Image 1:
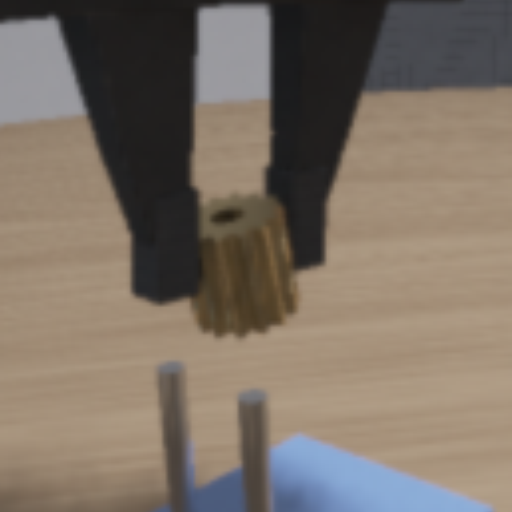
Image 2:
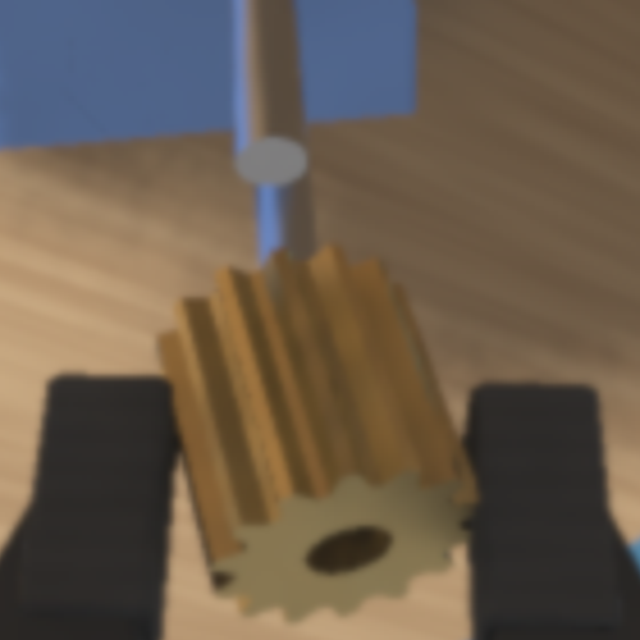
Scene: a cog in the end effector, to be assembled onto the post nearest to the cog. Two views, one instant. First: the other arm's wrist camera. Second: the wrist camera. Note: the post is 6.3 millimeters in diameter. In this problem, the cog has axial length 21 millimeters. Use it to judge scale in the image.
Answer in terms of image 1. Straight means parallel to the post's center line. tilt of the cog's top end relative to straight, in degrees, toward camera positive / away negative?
+8°
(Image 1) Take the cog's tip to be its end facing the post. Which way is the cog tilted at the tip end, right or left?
Right
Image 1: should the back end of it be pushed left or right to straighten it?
right
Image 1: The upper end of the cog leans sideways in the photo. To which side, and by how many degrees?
Left, 8°
